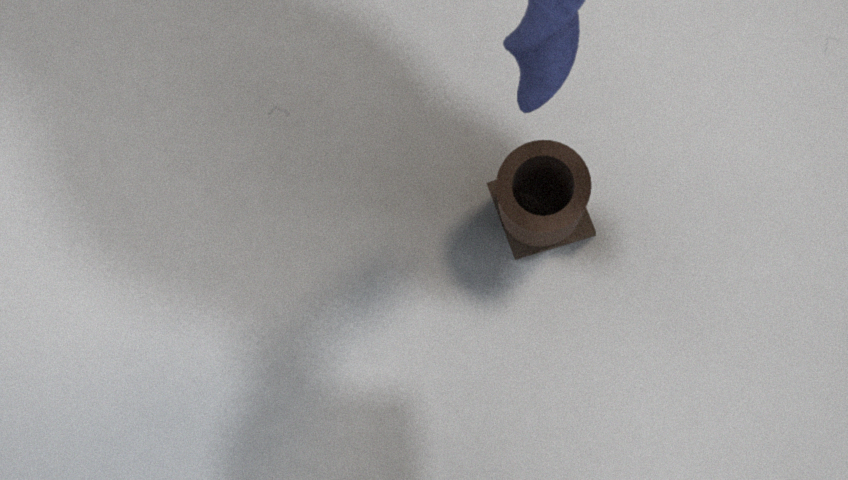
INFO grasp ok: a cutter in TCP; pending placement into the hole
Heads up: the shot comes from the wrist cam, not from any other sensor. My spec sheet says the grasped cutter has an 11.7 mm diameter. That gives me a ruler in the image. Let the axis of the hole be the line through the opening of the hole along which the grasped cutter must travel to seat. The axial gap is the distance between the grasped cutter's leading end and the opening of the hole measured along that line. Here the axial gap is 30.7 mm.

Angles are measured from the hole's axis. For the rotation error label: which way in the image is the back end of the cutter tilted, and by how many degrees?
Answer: Right, 3°
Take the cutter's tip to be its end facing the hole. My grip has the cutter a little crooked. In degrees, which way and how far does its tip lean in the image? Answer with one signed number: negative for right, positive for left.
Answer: 3°
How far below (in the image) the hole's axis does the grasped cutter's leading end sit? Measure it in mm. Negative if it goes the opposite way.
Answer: -12.1
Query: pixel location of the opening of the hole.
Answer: [543, 185]
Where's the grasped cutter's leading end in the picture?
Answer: [533, 83]
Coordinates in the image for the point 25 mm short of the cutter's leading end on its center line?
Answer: [544, 19]
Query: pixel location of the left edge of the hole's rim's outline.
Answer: [512, 186]
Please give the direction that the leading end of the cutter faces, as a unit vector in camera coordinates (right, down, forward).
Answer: [0.10, 0.13, 0.99]
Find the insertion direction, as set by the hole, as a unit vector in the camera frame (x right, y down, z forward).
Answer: [0.15, 0.13, 0.98]
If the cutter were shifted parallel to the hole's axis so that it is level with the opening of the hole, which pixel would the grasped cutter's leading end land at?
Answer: [531, 133]
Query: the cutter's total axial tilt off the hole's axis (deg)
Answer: 3°
